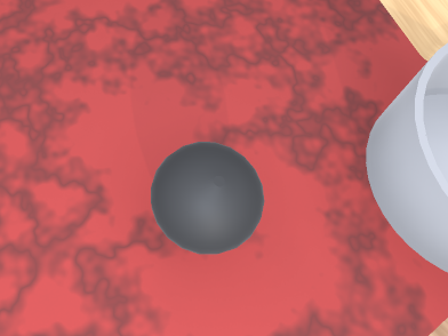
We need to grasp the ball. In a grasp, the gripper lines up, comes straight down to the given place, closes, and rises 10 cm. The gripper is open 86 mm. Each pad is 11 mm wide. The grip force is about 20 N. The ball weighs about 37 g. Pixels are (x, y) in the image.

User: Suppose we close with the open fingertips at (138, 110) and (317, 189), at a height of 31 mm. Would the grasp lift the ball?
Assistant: No.
